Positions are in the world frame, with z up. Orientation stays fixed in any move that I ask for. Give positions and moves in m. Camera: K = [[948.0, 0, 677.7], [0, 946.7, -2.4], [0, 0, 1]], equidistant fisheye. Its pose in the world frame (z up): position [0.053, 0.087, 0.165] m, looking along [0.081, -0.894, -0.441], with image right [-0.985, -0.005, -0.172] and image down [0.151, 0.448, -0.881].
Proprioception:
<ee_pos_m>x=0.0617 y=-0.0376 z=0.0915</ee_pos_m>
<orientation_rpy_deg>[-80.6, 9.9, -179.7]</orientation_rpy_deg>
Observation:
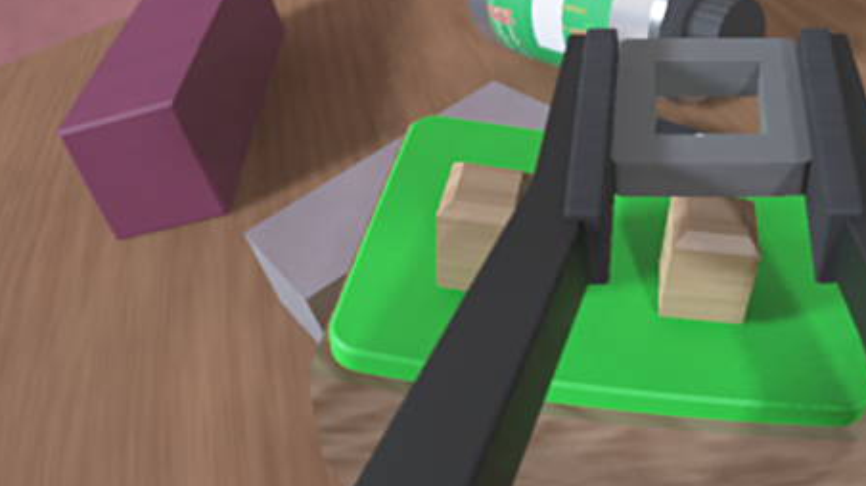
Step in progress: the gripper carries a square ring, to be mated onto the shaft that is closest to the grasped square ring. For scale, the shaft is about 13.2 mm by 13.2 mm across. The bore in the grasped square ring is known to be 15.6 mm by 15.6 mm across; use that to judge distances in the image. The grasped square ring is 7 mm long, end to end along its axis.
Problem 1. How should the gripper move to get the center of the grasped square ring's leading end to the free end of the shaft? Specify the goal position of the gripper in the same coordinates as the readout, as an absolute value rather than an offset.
x=0.0624 y=-0.0339 z=0.0787
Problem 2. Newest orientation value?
[-80.6, 9.9, -179.7]
